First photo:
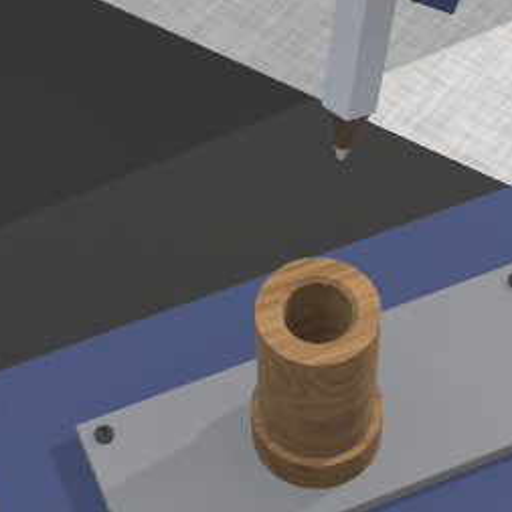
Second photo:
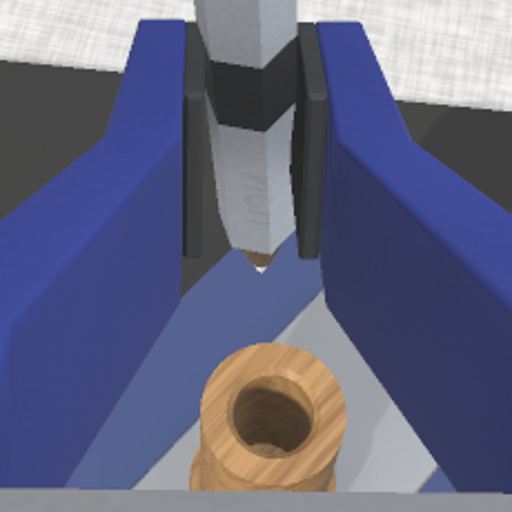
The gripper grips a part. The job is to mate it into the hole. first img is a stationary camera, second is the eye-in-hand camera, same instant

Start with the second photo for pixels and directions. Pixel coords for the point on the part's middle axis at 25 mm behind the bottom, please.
(256, 195)
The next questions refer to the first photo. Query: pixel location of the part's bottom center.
(340, 157)
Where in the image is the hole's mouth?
(317, 310)
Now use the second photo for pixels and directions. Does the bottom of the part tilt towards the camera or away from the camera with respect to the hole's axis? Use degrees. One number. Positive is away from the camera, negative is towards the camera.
2.8
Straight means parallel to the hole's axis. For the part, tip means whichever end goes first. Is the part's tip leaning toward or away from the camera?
It's leaning away from the camera.
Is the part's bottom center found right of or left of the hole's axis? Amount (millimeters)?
4.9 mm left
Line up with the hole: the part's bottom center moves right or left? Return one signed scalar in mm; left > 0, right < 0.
-4.9
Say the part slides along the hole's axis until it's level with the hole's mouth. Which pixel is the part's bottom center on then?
(247, 403)
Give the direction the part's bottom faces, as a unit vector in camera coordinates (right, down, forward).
[0.05, 0.52, 0.85]
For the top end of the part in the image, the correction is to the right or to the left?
right
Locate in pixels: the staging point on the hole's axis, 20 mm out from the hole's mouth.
(279, 372)
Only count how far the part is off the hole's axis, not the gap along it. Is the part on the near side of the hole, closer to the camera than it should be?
No
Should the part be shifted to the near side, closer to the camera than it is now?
Yes
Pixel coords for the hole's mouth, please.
(273, 411)
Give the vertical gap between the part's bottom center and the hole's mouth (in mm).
58.1
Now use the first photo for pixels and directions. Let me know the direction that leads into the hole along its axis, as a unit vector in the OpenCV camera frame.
[0.02, 0.51, 0.86]
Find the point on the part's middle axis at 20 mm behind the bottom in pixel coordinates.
(351, 86)
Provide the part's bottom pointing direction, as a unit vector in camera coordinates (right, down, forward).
[-0.06, 0.52, 0.85]
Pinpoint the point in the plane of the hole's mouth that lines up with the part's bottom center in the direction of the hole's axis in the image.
(335, 324)
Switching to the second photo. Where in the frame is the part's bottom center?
(261, 268)
